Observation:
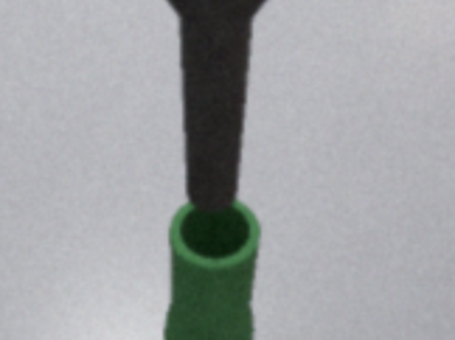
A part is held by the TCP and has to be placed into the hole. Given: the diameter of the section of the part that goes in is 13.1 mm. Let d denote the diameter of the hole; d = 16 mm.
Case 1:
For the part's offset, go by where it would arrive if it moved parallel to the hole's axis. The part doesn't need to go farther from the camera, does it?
Yes, it does.
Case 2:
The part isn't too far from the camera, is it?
No, it isn't.
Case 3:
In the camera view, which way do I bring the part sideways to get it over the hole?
To the right
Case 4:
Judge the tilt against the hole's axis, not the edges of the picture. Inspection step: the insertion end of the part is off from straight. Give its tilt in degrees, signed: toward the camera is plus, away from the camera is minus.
7.8°
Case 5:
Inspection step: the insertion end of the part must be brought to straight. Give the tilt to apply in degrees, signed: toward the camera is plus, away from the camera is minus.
-7.8°
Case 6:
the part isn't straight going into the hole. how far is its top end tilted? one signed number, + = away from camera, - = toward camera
+7.8°
